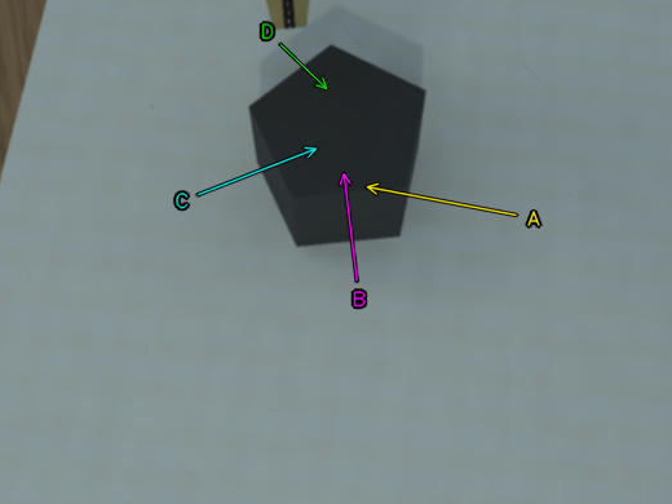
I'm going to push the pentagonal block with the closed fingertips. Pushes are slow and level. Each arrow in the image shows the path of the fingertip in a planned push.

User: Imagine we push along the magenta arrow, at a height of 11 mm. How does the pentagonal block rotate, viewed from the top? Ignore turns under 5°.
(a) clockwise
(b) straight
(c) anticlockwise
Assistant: b
